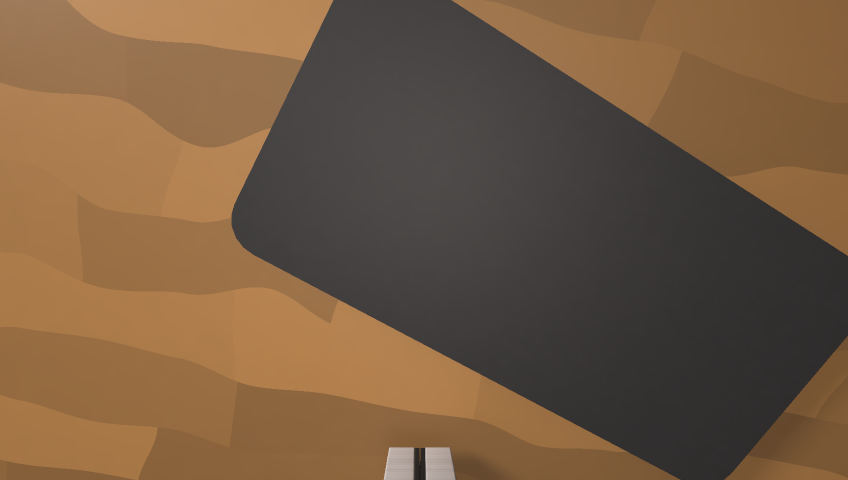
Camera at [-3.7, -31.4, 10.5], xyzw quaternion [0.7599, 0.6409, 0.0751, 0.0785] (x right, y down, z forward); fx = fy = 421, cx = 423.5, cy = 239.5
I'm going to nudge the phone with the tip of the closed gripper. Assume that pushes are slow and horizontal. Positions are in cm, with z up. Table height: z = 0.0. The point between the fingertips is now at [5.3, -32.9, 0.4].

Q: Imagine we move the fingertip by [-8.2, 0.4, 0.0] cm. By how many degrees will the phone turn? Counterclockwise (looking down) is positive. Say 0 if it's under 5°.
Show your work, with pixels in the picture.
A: The push goes from [419, 479] to [377, 190].
In the picture, it goes mostly up.
The center of mass is at [557, 256].
The push's line passes left of the center of mass.
Pushing up, left of the center of mass, turns it clockwise.
Answer: -26

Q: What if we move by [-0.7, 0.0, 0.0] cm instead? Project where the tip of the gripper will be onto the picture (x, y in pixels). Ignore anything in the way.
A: [415, 458]
